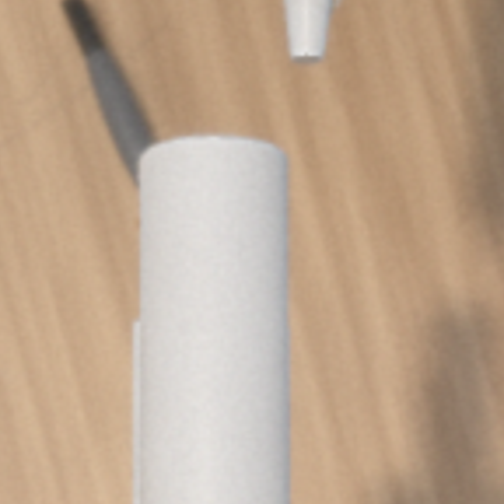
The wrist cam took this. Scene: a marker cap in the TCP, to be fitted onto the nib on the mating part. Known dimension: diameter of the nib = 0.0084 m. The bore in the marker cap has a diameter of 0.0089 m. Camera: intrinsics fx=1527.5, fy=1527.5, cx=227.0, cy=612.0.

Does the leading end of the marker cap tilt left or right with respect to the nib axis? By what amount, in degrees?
left, 1 deg
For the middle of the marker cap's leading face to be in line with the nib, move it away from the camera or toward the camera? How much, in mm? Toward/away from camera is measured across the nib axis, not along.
away, 0.8 mm
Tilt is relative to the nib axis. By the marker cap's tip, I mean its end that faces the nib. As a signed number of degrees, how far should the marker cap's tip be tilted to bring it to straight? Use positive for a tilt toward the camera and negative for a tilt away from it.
+4°
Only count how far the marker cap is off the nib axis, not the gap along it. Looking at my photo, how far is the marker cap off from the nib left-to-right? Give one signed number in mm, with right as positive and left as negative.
-7.0 mm
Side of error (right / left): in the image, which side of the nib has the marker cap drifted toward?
Left
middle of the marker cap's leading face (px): (213, 157)
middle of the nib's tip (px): (307, 60)
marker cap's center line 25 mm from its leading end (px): (215, 485)
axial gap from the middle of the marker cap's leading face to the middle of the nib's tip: 7.6 mm
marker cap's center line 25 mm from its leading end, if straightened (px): (208, 487)
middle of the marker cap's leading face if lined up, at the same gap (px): (305, 161)
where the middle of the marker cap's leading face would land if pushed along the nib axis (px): (215, 55)
